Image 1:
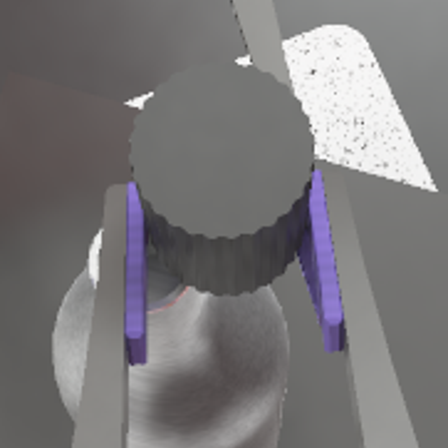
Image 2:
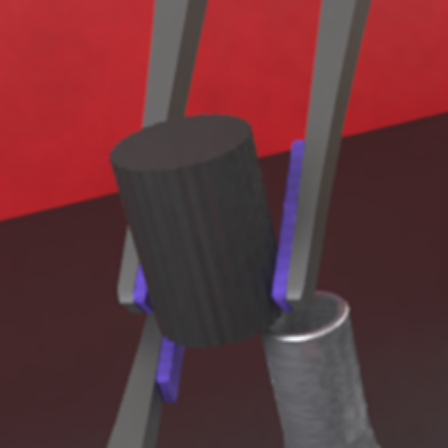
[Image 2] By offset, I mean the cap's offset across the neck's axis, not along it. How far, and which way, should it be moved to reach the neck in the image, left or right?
10 mm right
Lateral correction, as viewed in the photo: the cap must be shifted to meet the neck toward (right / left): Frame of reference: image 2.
Right
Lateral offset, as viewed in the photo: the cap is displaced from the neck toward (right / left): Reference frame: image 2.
Left
